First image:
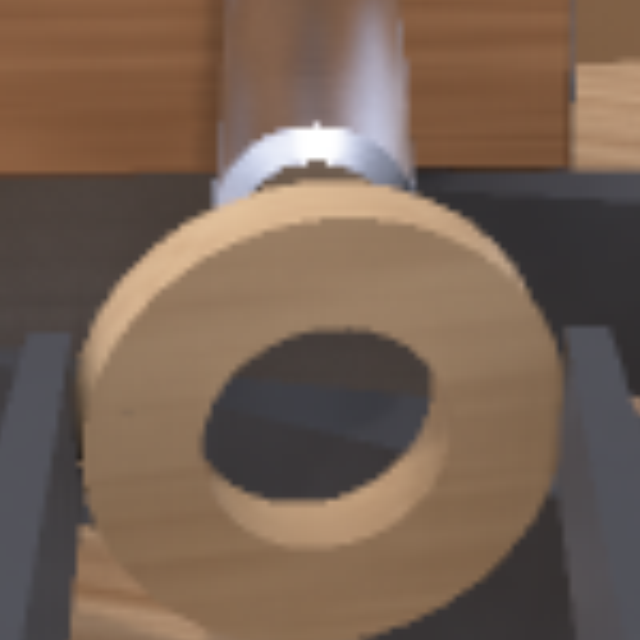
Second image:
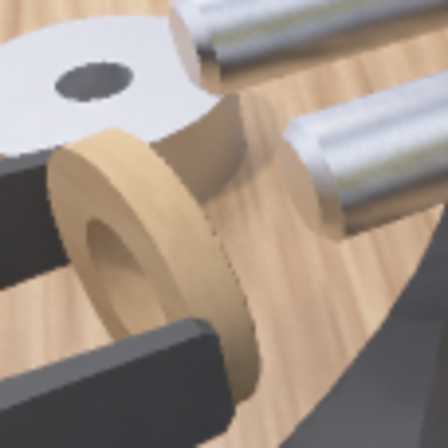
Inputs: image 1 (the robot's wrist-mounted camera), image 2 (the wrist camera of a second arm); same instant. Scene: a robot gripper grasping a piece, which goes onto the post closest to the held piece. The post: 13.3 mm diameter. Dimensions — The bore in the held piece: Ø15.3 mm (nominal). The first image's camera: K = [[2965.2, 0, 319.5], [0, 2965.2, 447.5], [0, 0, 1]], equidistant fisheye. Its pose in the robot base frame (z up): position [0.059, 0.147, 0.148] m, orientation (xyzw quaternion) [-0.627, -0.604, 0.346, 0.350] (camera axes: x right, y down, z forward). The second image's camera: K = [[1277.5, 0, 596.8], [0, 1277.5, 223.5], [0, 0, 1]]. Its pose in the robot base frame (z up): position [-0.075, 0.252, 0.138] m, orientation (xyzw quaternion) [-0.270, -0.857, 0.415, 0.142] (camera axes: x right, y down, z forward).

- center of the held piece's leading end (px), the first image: x=311, y=397
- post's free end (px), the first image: x=315, y=230
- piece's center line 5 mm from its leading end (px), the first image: x=326, y=438
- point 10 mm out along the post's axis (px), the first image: x=316, y=303
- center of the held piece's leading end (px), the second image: x=176, y=266
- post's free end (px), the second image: x=299, y=186
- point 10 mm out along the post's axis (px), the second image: x=203, y=219
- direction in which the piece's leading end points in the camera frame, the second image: [0.71, -0.42, 0.56]
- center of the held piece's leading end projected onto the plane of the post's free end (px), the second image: x=303, y=221
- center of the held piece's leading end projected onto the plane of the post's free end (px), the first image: x=310, y=294

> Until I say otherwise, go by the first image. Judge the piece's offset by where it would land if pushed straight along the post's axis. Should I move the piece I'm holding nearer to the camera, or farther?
I should move it nearer.

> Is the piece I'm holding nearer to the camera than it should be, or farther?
It's farther than it should be.

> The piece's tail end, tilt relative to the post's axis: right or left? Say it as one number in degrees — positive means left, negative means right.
-10.4

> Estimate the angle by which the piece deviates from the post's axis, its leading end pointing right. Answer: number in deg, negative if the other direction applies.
-10.4

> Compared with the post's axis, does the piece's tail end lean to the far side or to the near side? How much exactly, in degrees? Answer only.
near side, 0.1 degrees

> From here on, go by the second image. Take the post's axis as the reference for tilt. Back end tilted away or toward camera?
toward

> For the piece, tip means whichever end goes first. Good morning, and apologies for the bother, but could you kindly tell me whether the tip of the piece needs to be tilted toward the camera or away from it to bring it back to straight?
Toward
